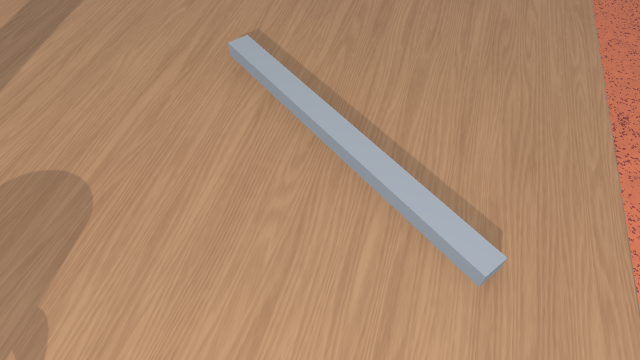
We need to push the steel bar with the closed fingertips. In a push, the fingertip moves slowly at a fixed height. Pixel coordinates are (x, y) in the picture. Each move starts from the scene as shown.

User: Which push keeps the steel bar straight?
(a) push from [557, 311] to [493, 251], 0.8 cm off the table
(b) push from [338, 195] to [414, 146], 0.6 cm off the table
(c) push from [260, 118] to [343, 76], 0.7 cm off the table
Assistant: (a)

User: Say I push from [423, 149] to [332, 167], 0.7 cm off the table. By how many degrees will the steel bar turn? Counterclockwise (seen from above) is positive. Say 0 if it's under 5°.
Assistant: -18

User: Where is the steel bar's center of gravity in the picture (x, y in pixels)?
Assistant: [339, 135]

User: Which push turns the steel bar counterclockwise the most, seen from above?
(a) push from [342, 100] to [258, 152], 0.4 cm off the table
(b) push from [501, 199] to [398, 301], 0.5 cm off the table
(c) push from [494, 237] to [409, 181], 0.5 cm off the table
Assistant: (a)
